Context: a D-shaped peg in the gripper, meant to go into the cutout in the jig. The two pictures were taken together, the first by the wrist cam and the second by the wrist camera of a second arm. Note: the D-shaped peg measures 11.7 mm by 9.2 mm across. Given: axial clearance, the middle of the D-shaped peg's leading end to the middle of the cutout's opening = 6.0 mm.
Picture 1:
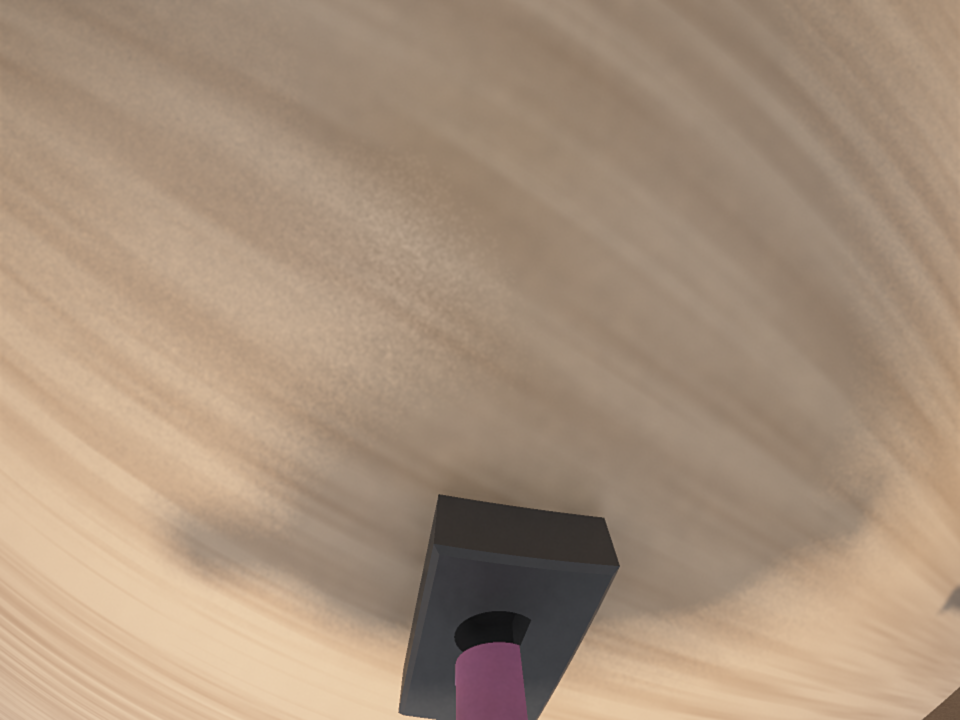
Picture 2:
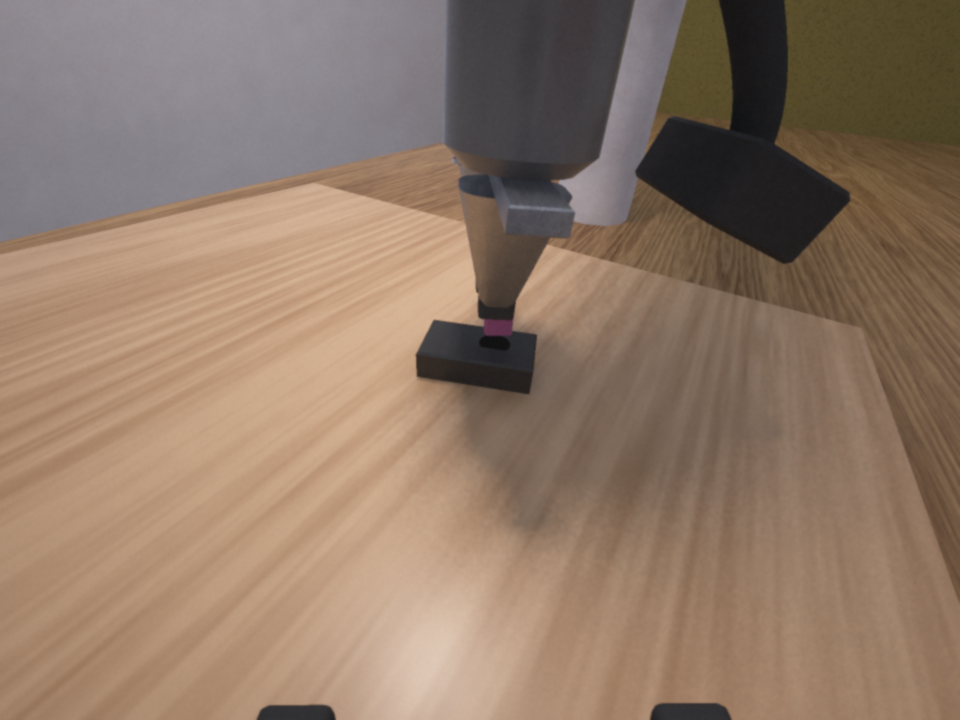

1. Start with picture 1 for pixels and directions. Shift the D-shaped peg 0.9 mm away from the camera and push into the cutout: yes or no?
No. Twist the D-shaped peg 12° clockwise, as seen from its rear end. Then make that move, and slide it straight in.
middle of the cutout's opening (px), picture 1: x=497, y=637
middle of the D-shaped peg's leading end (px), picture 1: x=495, y=664
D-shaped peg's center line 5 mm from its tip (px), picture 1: x=497, y=692
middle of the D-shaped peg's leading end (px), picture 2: x=497, y=330
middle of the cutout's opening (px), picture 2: x=494, y=343
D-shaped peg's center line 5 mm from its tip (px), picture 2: x=498, y=320
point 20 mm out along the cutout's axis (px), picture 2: x=498, y=301
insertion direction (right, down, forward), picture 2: [-0.06, 0.81, 0.59]
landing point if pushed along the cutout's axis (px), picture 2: x=496, y=342
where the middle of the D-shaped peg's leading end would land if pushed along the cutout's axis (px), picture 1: x=494, y=634
